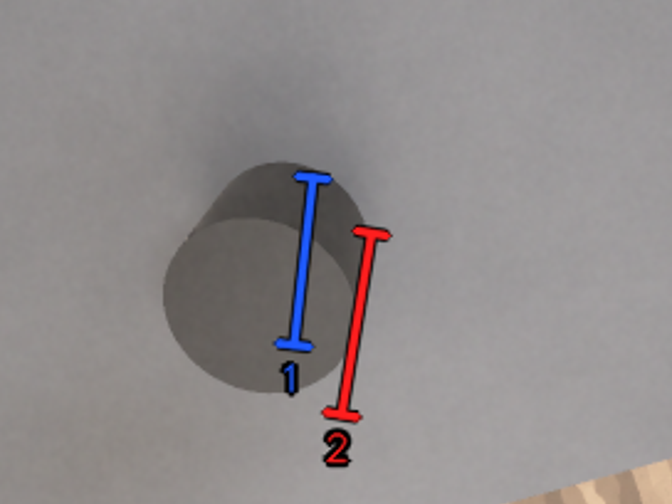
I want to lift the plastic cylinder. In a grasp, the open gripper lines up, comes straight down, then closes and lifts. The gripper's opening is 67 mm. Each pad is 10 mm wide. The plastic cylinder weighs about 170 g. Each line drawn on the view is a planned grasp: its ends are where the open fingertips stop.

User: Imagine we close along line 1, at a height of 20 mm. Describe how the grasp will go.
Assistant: It's held firmly, and lifts cleanly.
